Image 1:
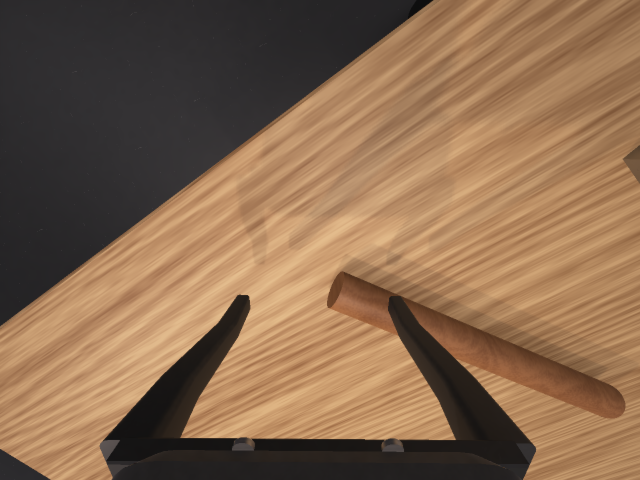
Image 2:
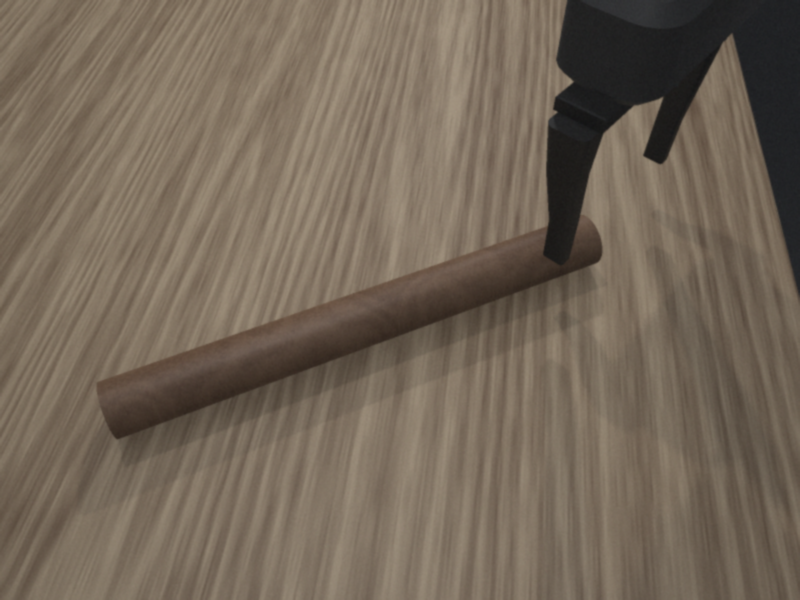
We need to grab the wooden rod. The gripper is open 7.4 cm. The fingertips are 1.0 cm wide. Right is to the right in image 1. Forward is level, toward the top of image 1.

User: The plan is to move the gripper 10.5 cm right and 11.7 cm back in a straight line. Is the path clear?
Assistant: Yes.
